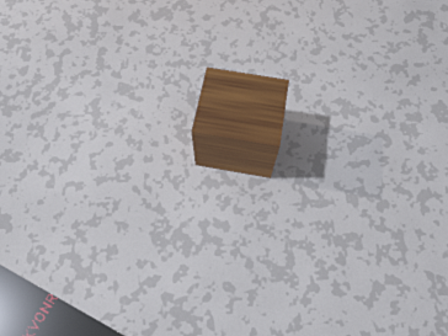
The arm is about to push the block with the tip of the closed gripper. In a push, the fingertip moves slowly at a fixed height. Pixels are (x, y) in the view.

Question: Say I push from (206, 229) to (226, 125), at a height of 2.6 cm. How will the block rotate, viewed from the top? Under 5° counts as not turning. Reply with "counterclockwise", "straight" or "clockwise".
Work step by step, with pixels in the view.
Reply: In the view, it goes mostly up.
The center of mass is at (239, 124). Projected to the push's height, it's at (240, 112).
The push's line passes left of the center of mass.
Pushing up, left of the center of mass, turns it clockwise.
Answer: clockwise
